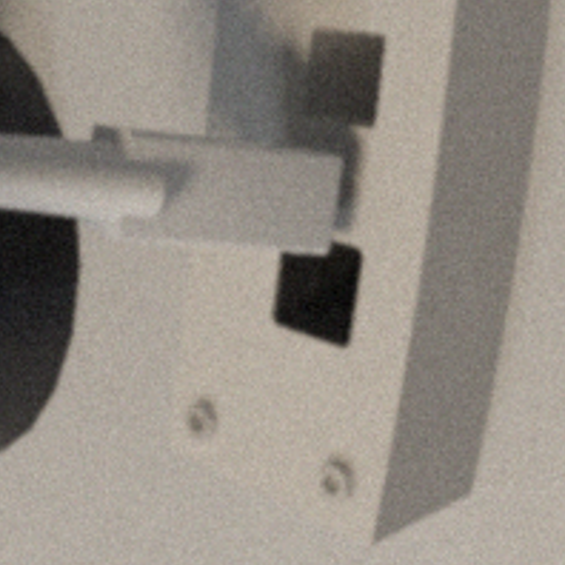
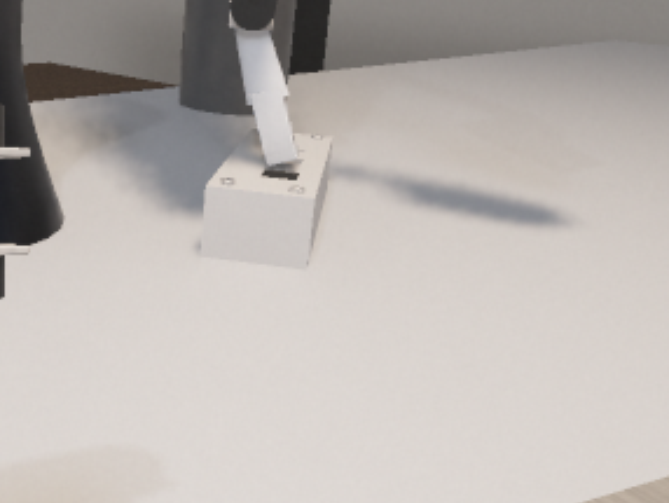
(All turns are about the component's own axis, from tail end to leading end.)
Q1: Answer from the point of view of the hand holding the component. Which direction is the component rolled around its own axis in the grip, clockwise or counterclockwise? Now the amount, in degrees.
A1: Clockwise, 6°

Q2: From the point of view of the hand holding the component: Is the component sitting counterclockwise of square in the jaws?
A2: No

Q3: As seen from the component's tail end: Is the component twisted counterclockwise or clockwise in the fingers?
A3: Clockwise
